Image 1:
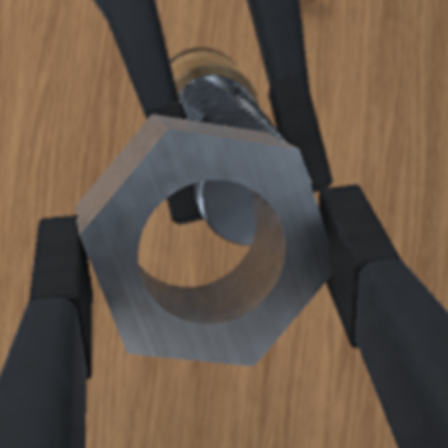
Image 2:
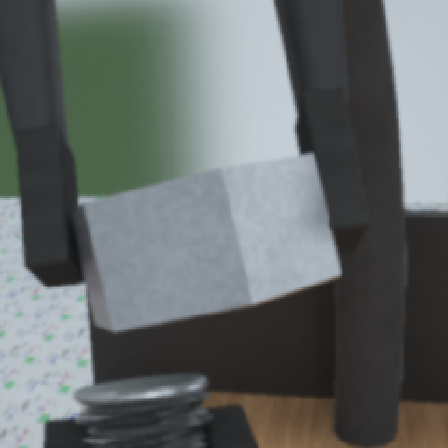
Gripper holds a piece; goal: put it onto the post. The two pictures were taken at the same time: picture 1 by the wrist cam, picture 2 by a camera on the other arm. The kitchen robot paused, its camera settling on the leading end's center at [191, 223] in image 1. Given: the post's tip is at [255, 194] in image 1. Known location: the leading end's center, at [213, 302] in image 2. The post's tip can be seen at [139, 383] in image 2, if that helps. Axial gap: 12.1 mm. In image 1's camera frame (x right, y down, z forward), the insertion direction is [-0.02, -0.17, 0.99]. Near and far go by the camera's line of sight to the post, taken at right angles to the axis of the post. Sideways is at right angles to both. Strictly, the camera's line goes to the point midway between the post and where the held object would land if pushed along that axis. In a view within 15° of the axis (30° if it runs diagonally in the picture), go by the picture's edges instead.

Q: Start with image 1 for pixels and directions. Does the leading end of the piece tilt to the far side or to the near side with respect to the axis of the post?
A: far side
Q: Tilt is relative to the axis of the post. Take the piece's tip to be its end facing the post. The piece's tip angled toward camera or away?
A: away
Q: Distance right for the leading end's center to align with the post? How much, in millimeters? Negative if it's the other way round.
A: +13.6
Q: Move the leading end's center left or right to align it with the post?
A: right
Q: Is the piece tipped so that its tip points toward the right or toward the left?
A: Its tip points toward the left.
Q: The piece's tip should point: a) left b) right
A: b
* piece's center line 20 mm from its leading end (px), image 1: [212, 252]
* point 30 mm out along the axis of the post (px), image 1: [282, 245]
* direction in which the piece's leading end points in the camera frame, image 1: [-0.12, -0.09, 0.99]
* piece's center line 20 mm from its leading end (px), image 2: [186, 187]
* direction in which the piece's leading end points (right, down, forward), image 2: [0.23, 0.97, 0.04]
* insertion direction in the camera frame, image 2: [0.12, 0.99, -0.02]
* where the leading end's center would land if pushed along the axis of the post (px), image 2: [221, 373]
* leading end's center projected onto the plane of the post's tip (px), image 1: [186, 204]
